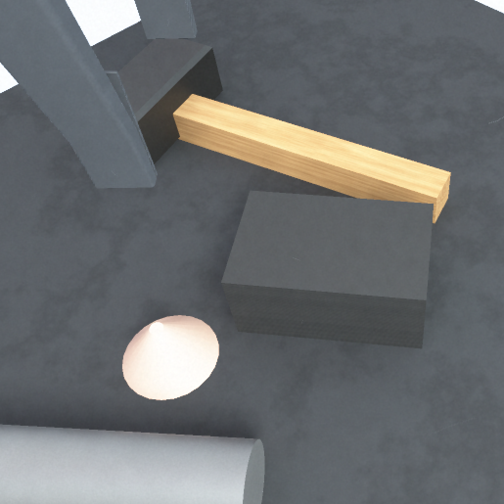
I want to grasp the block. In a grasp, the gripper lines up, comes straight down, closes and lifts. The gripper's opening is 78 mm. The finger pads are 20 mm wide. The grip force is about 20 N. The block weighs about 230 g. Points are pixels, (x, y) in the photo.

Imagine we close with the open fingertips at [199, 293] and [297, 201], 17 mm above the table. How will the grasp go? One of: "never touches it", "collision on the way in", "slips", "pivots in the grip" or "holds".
slips
